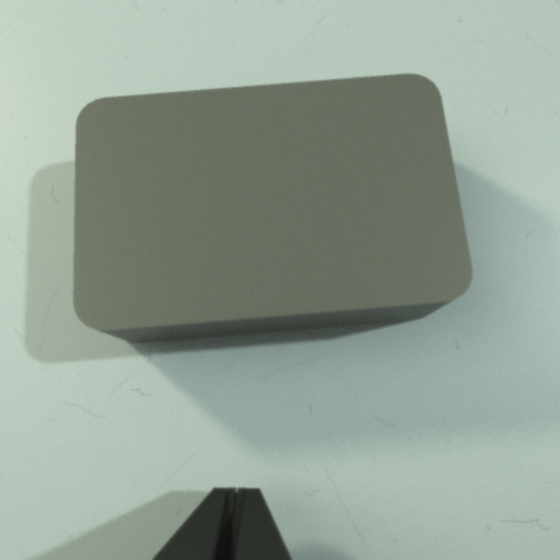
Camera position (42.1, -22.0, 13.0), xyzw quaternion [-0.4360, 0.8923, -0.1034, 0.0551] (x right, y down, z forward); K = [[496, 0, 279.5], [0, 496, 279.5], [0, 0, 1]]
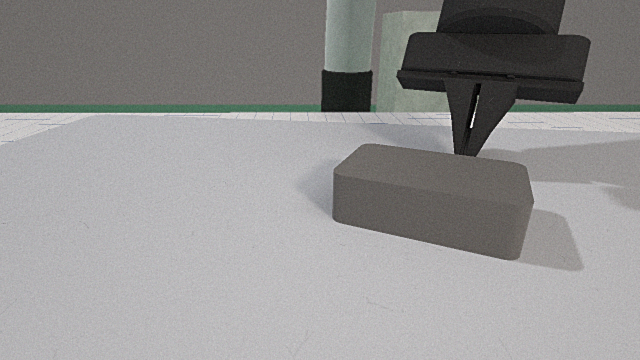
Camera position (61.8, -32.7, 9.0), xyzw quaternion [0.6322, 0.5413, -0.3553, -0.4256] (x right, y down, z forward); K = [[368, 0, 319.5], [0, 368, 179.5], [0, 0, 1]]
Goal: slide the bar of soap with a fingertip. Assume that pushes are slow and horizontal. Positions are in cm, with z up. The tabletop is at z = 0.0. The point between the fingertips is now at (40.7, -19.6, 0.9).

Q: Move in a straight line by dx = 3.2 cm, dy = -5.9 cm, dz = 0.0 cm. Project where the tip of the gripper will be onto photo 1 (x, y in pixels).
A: (348, 251)

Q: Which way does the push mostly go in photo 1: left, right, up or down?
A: up

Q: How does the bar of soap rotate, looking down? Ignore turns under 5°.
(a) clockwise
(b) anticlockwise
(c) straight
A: b
